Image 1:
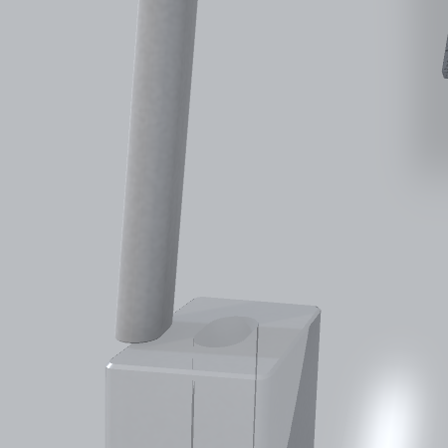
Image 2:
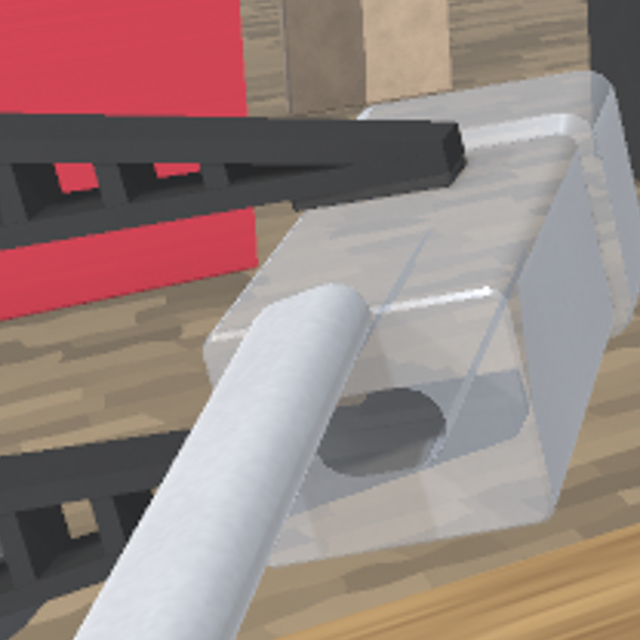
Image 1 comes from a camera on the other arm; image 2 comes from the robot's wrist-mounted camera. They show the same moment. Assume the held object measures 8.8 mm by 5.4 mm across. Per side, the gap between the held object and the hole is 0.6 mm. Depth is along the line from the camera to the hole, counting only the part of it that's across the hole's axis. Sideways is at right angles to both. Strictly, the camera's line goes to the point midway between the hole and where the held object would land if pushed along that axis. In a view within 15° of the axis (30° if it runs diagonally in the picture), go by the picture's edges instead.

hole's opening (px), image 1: (227, 330)
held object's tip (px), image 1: (144, 330)
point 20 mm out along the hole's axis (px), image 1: (231, 185)
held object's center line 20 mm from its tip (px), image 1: (155, 178)
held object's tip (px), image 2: (311, 324)
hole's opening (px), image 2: (379, 432)
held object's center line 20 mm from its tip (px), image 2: (239, 470)
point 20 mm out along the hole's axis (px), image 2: (298, 587)
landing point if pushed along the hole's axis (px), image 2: (313, 322)
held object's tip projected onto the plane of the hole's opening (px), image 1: (144, 333)

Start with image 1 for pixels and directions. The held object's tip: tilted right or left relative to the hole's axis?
left

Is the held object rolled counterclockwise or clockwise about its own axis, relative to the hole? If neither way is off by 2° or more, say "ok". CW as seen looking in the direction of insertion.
counterclockwise

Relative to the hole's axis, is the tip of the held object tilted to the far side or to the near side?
near side

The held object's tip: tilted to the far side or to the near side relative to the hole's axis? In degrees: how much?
2° to the near side

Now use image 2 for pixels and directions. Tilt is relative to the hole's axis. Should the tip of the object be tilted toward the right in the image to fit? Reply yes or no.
yes
